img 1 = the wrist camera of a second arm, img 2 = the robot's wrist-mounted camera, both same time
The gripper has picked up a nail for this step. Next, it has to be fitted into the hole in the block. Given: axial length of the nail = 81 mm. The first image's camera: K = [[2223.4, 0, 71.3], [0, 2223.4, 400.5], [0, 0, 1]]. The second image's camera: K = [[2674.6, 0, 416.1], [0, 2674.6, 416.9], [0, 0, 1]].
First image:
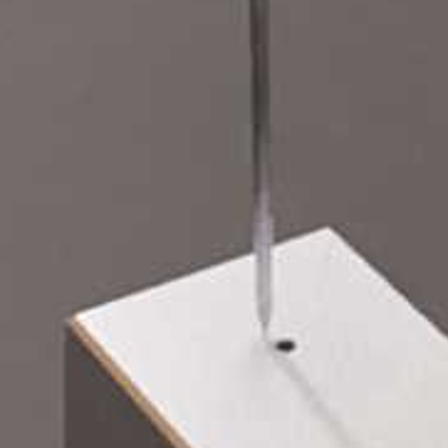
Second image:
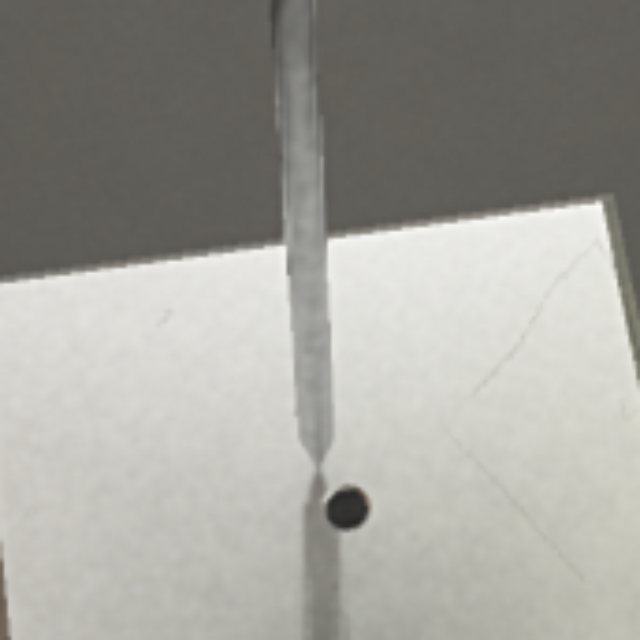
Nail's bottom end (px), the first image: (264, 334)
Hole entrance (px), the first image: (285, 345)
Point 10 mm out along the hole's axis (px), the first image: (292, 271)
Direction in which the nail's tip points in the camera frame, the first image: [0.06, 0.86, 0.51]
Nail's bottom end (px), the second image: (318, 466)
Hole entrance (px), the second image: (346, 507)
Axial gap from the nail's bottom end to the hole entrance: 0.2 mm
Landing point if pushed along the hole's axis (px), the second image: (318, 467)
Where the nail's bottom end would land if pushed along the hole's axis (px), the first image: (264, 335)
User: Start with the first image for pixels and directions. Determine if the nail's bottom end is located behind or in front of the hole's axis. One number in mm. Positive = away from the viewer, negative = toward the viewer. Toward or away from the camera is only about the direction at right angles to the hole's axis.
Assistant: +1.3
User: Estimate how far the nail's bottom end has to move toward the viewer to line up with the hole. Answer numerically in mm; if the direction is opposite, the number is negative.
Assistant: +1.3
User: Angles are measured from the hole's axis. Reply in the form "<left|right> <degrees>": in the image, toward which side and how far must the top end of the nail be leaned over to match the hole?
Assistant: right 5
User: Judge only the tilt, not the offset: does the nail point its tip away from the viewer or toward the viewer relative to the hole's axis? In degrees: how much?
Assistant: Toward, 10 deg
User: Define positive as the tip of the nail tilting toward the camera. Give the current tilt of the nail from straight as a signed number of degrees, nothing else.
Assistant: 10
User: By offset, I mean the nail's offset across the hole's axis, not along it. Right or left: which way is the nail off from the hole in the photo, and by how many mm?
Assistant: Left, 2.3 mm
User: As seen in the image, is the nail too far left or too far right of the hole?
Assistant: Too far left
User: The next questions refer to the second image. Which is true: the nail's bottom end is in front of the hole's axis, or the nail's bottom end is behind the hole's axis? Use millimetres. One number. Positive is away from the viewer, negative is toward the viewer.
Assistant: +2.3
